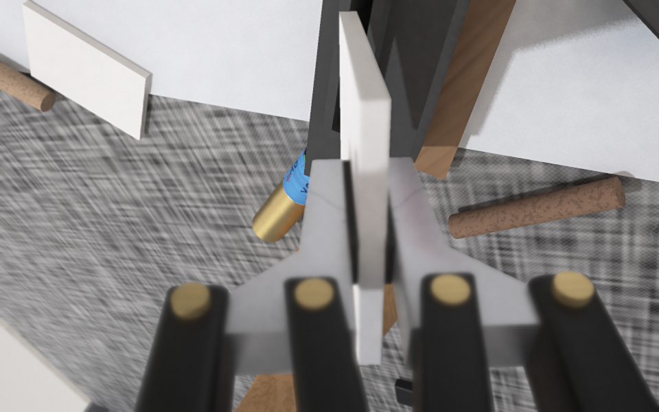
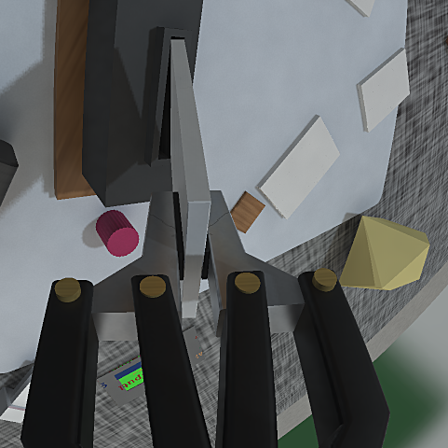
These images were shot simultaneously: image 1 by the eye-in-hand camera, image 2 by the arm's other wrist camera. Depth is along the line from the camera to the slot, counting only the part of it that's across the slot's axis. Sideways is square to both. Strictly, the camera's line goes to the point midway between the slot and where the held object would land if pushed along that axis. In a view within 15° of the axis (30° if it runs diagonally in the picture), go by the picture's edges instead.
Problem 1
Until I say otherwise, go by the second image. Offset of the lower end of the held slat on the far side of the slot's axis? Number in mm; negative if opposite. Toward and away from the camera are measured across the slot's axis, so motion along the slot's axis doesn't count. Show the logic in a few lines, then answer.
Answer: The second image: leading end at [176, 101], slot at [170, 99]
The first image: leading end at [348, 105], slot at [350, 67]
Let g be the gap along the axis, d the offset away from the second image's camera, and s the offset downward in the second image
s ≈ -0.4 mm
In the second image it looks 1.9 mm out along the axis: 0.51 g + 0.86 d = 1.9
In the first image it looks 8.0 mm out along the axis: 0.61 g - 0.01 d - 0.79 s = 8.0
Solving: g = 12.5 mm, d = -5.2 mm
=> -5.2

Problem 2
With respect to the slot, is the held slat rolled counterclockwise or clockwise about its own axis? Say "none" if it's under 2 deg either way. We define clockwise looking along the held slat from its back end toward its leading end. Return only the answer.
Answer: counterclockwise

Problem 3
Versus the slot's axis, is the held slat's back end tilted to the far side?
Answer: no

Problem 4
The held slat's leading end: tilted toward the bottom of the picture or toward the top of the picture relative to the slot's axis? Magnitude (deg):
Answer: 28 deg up
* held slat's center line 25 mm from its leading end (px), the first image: [354, 144]
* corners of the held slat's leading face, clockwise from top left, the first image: [339, 11], [356, 11], [355, 186], [341, 186]
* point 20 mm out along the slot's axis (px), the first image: [320, 109]
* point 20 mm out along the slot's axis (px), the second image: [199, 114]
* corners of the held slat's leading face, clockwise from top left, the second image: [170, 39], [184, 39], [181, 152], [170, 153]
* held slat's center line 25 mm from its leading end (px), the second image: [181, 149]
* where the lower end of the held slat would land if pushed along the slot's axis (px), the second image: [160, 93]
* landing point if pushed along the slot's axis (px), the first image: [365, 79]
